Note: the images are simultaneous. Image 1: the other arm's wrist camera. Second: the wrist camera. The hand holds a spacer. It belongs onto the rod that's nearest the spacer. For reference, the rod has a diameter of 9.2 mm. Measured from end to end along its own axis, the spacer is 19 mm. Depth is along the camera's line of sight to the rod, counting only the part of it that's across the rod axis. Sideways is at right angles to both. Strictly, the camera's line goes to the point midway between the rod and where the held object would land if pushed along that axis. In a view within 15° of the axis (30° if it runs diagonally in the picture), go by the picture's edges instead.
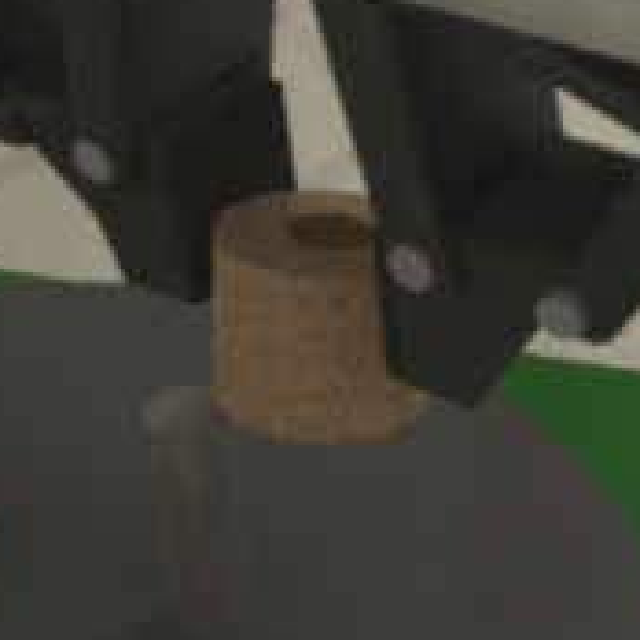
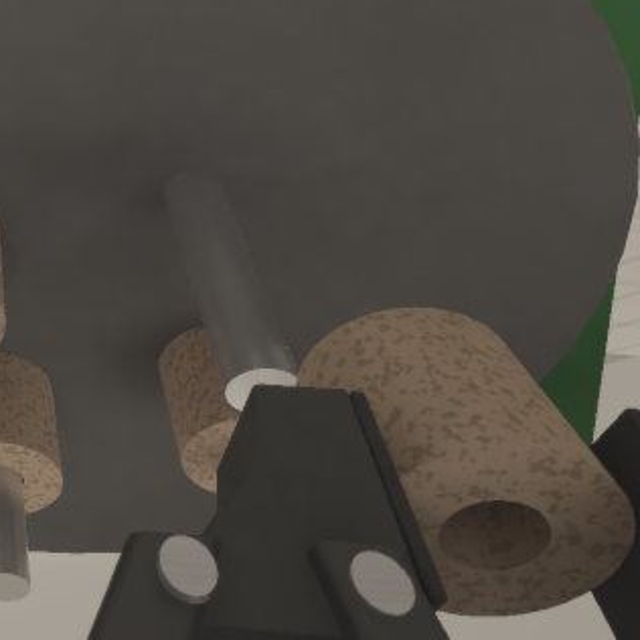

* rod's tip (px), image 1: (188, 411)
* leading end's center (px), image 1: (324, 388)
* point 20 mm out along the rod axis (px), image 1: (168, 259)
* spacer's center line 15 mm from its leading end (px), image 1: (328, 265)
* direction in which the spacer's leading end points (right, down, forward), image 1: [-0.13, 0.89, 0.44]
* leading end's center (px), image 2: (402, 385)
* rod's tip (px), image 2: (263, 391)
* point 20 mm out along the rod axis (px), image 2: (322, 557)
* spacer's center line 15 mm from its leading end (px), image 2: (471, 499)
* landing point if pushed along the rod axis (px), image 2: (389, 360)
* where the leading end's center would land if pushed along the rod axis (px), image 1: (325, 412)

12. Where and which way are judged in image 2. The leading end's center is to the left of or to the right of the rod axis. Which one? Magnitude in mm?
right, 14.9 mm

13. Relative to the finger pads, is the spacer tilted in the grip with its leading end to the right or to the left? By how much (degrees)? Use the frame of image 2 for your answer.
right, 1°

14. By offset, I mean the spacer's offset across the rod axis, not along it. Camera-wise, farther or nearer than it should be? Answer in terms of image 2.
Nearer

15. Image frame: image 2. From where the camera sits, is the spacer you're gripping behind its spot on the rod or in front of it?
In front

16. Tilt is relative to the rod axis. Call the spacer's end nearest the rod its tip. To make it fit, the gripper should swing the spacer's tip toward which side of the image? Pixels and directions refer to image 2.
Right

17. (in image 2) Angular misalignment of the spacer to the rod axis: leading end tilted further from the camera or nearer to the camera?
further

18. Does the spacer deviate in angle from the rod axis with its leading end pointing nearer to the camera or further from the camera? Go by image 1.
nearer
